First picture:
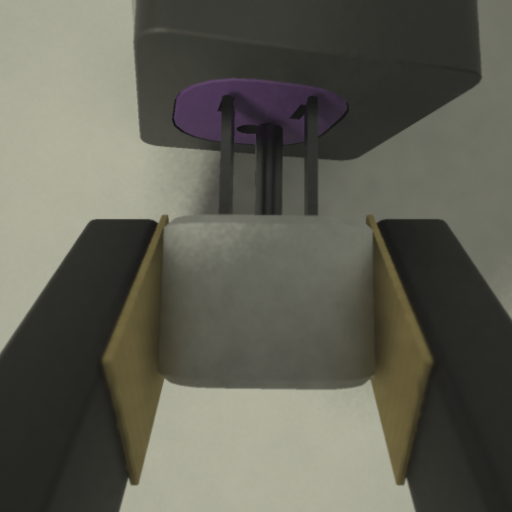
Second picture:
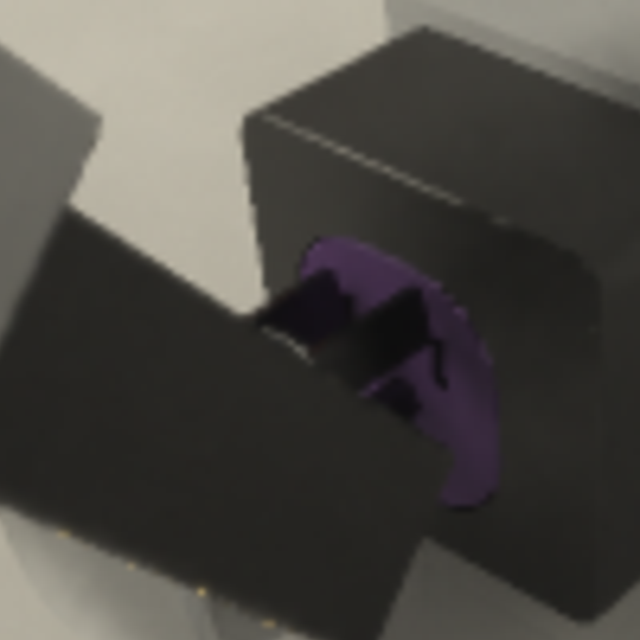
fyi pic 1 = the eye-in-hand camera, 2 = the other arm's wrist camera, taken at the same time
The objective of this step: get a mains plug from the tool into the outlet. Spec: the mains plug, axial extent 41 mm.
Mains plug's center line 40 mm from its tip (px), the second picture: (90, 547)
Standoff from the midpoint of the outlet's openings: 1 mm

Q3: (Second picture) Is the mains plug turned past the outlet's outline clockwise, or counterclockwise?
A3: counterclockwise
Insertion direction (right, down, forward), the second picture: [0.60, -0.54, 0.59]

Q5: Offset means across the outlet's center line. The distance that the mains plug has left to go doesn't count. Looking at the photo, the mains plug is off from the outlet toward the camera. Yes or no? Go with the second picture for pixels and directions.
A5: Yes

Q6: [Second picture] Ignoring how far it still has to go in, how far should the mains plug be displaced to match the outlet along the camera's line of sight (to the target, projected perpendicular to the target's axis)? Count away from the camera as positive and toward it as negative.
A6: +4 mm
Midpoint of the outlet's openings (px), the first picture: (257, 118)
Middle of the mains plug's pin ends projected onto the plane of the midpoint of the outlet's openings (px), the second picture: (400, 341)
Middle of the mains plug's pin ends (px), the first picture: (269, 114)
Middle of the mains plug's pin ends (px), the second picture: (393, 346)
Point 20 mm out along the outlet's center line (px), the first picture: (255, 231)
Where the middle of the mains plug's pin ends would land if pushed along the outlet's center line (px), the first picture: (269, 108)
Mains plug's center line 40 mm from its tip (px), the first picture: (266, 365)
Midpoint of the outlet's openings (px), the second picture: (397, 378)

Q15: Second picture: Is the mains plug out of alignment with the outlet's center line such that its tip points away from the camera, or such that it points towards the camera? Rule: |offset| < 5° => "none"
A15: none

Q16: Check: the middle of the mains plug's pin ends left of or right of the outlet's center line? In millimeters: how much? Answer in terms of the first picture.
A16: Right, 2 mm
